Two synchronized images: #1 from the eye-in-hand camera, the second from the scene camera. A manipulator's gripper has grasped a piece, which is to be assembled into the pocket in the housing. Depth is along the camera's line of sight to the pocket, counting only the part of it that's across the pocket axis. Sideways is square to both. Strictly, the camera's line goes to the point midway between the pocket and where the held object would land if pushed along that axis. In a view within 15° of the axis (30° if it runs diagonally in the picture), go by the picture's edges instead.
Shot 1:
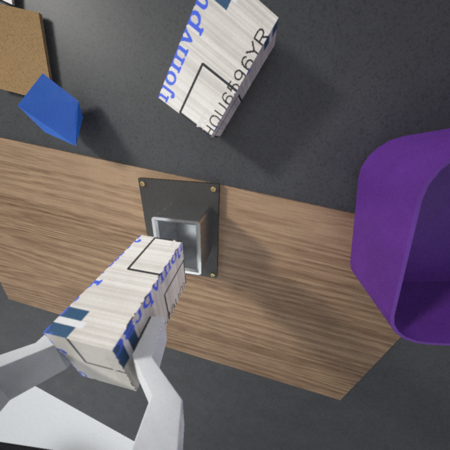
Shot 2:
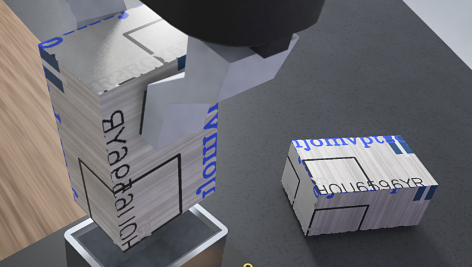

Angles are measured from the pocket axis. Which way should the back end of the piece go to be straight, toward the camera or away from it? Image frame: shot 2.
Away from the camera, by 4°.
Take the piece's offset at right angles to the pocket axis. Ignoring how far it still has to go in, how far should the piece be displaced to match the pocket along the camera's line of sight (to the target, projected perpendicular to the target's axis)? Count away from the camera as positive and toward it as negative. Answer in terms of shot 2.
-1.5 mm
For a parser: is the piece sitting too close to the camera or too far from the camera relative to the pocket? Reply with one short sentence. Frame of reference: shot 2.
It is too far from the camera.
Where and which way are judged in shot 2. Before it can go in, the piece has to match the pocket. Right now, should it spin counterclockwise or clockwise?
counterclockwise
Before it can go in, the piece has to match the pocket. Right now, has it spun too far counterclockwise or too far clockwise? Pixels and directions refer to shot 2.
clockwise
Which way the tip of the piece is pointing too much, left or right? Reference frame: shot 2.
It points too much to the right.
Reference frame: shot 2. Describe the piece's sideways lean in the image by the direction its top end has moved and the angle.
Left, 5°
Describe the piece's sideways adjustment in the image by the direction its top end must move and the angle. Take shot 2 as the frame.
Right, 5°
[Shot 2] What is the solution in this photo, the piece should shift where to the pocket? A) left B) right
B
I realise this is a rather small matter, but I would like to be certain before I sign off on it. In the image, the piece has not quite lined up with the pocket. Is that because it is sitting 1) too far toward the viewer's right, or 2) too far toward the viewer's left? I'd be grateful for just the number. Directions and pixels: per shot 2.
2
